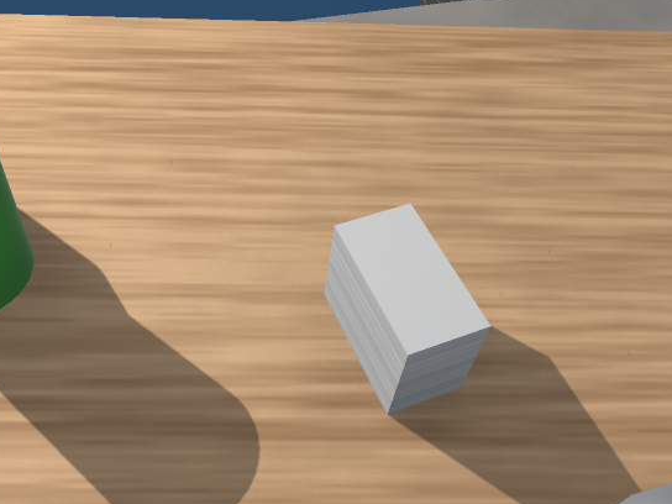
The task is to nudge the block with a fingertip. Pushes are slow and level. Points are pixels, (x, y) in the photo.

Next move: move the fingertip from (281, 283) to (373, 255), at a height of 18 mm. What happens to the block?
It slides, and turns clockwise by about 45° (seen from above).
